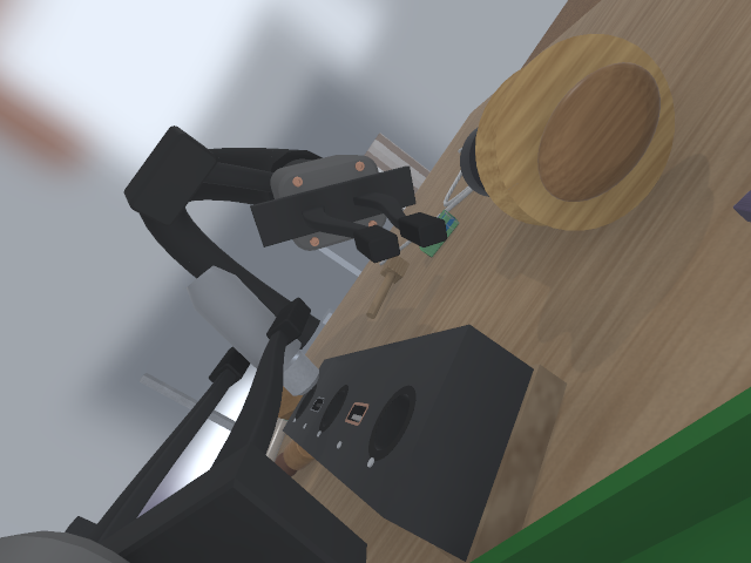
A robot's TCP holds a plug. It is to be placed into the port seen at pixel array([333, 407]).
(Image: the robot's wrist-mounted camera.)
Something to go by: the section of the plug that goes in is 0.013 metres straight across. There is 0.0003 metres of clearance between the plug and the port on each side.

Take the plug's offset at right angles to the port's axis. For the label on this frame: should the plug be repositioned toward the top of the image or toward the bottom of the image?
Bottom
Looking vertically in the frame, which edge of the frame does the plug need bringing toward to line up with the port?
The bottom edge
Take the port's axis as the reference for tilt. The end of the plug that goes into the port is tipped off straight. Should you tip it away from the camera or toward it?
toward
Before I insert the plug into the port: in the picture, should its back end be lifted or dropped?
Dropped
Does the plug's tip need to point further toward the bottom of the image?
No
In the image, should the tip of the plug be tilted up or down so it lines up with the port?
up
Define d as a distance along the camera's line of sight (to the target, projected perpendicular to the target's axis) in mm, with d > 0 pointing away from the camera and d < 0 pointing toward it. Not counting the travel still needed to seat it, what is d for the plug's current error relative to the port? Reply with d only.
10.9
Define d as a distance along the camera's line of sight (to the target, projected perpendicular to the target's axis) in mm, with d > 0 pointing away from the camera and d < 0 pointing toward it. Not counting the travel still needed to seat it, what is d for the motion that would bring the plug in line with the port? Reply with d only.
-10.9
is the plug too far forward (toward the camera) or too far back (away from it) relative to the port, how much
too far back, 10.9 mm
